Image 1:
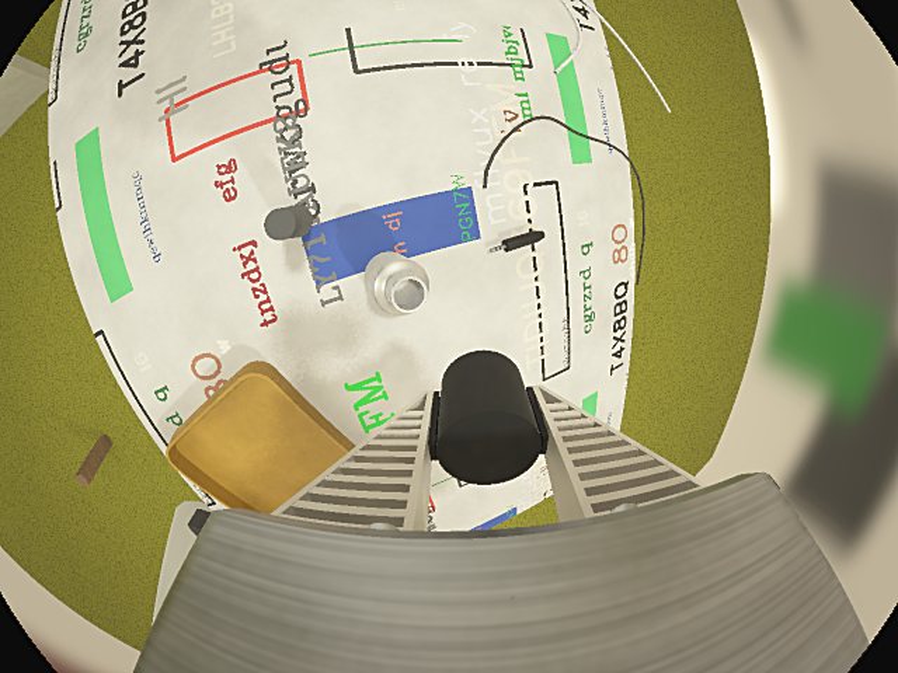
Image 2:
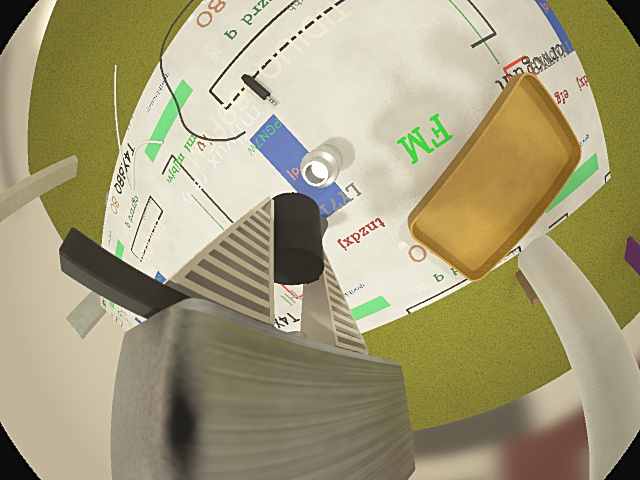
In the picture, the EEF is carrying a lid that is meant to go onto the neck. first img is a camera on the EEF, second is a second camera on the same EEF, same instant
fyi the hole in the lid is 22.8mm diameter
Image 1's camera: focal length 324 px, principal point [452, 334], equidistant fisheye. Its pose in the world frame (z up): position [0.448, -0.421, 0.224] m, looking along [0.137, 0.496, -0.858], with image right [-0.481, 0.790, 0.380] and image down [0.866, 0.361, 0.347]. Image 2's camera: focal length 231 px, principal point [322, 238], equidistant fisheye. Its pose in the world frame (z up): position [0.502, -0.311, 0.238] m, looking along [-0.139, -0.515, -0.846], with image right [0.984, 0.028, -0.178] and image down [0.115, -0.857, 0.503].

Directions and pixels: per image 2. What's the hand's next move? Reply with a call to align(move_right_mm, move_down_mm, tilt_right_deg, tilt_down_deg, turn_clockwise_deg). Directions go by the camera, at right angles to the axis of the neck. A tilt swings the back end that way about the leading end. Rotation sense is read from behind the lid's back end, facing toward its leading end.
align(-7.4, 3.8, -13, -19, 0)
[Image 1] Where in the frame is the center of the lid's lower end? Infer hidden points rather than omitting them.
[481, 385]
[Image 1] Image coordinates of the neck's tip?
[409, 294]
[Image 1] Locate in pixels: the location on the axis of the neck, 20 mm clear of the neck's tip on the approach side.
[420, 304]
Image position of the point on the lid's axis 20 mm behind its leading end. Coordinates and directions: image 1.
[486, 425]
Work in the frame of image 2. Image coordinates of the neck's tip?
[315, 173]
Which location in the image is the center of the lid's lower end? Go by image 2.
[292, 213]
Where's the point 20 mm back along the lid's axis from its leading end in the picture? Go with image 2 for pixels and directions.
[290, 247]
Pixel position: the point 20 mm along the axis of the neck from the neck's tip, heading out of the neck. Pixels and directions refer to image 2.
[309, 180]
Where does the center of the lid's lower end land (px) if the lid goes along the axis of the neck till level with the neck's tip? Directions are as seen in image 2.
[324, 169]
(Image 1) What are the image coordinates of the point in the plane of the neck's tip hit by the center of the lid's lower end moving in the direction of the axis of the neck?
[409, 309]
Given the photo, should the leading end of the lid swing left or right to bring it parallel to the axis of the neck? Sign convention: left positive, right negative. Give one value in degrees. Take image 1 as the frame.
+23
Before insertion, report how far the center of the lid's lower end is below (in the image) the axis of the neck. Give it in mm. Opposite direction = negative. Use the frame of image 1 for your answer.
+8.3
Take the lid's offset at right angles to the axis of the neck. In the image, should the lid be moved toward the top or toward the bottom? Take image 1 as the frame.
Top
